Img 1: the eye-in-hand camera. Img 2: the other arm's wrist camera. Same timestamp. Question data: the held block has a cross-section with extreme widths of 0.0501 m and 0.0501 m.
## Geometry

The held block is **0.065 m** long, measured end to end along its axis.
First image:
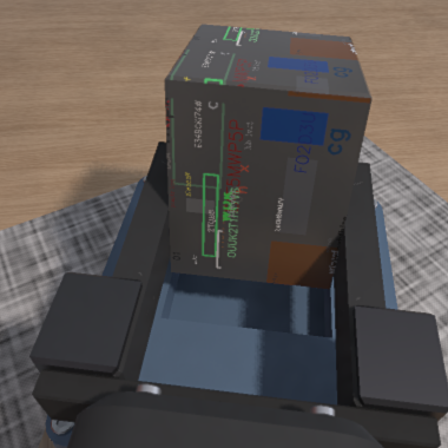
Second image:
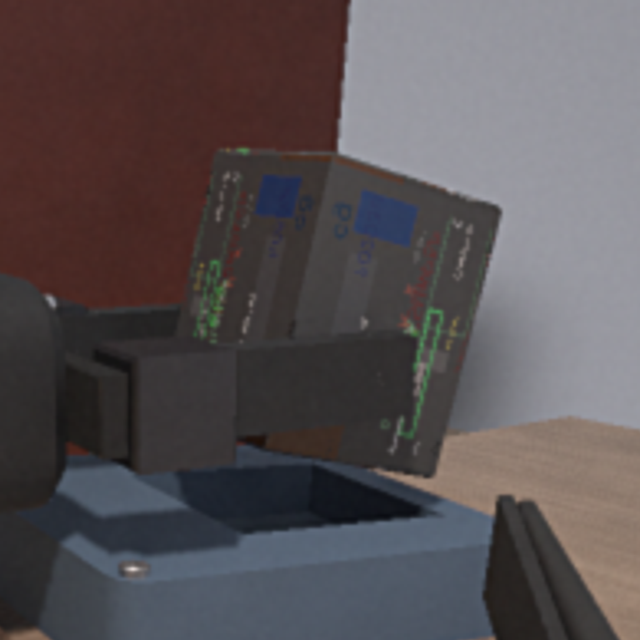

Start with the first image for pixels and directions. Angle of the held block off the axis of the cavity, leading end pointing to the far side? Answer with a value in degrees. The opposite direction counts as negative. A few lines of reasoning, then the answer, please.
Leading end at [255, 232]
50 mm back along its center line: [267, 102]
If it were straight, that would be at [266, 118]
The difference has a component of 18.2 px to the far side
At about 1.97 px/mm, that's 18.2 / 1.97 = 9.2 mm
Its top leans asin(9.2 / 50) = 11° that way, so its leading end points to the near side
Final answer: -11

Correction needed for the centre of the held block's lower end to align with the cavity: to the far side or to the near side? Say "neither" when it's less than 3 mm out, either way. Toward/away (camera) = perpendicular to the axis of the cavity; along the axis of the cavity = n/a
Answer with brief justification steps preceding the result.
The first image: leading end at [255, 232], cavity at [253, 258]
The second image: leading end at [292, 444], cavity at [282, 494]
Let g be the gap along the axis, d the offset away from the first image's camera, and s the offset to the right in the first image
s ≈ -0.1 mm
In the first image it looks 9.3 mm out along the axis: 0.61 g + 0.8 d = 9.3
In the second image it looks 12.5 mm out along the axis: 0.97 g + 0.13 d - 0.2 s = 12.5
Solving: g = 12.6 mm, d = 2.0 mm
Final answer: neither
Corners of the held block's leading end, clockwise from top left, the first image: [200, 188], [320, 200], [327, 289], [174, 272]
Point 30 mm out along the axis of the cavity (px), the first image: [259, 202]
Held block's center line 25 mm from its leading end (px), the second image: [316, 344]
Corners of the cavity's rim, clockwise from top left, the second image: [128, 475], [312, 463], [444, 515], [243, 534]
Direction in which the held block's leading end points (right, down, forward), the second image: [-0.22, 0.96, 0.16]
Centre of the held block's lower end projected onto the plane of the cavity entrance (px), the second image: [288, 493]
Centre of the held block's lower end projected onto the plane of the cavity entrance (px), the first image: [253, 254]
